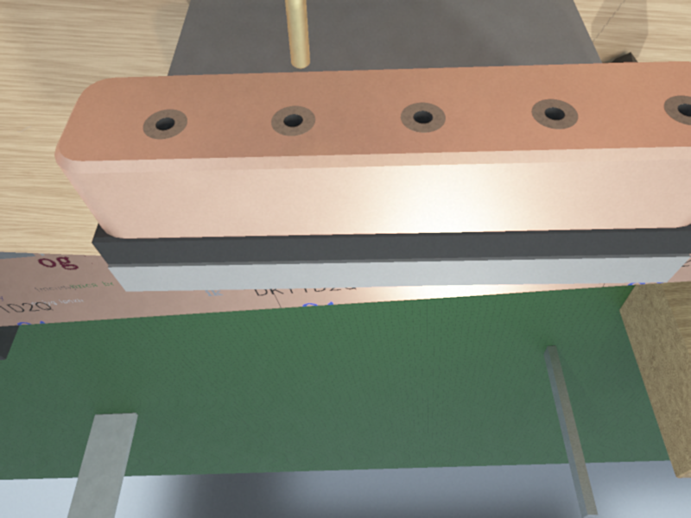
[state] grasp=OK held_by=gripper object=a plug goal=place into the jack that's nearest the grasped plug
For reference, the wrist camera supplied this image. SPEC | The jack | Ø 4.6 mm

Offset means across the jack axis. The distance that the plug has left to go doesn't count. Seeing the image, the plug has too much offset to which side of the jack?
The right

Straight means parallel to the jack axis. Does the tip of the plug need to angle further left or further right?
Further right

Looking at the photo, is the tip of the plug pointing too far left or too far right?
It's pointing too far left.

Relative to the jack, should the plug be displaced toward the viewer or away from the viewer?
Toward the viewer

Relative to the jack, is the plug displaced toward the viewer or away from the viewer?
Away from the viewer

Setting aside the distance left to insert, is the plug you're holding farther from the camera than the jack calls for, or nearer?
Farther
